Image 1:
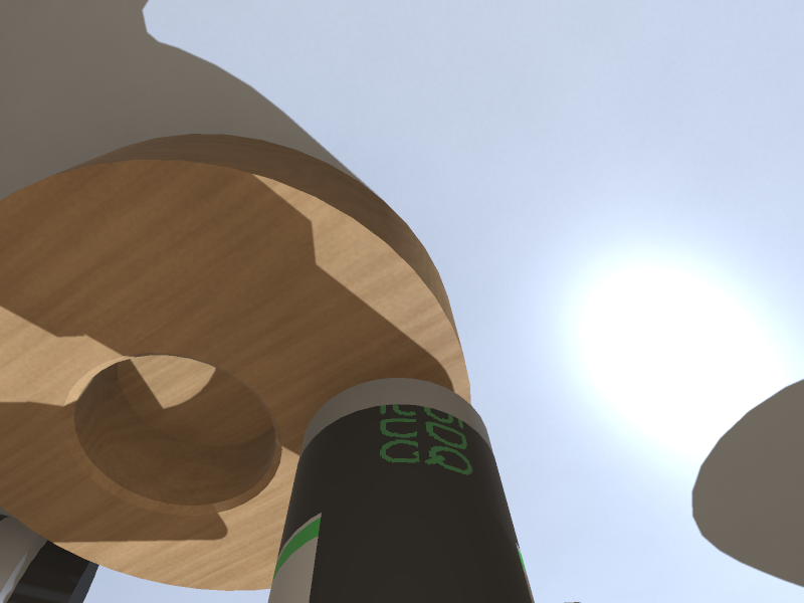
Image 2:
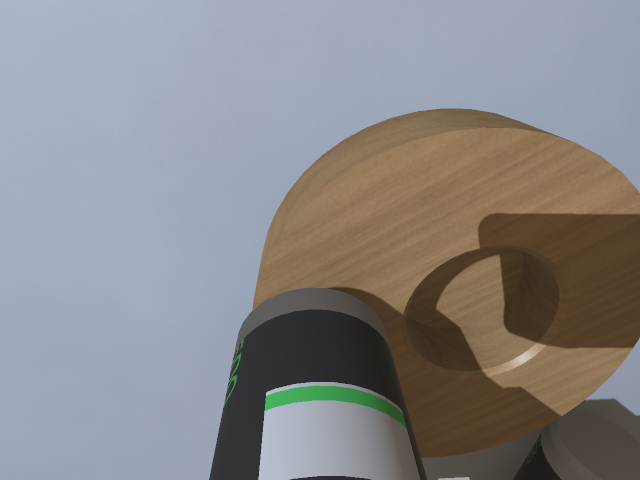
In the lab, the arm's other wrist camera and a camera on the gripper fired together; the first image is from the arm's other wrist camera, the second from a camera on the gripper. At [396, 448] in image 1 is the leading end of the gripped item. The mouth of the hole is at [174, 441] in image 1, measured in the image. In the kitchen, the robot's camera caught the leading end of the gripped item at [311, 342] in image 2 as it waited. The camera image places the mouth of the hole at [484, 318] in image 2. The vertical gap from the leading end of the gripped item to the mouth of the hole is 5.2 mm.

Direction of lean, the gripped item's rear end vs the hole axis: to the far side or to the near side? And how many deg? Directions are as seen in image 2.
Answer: Far side, 1.5°
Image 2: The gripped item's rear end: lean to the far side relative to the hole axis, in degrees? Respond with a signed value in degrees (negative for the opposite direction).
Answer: 1.5
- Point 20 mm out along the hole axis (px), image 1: [129, 529]
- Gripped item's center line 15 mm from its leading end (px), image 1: [398, 513]
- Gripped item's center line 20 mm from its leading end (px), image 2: [314, 416]
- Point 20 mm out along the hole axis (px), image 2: [524, 380]
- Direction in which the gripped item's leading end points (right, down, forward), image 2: [-0.05, -0.48, 0.88]
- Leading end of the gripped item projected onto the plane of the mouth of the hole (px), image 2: [311, 328]
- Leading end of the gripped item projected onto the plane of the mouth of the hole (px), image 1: [395, 429]
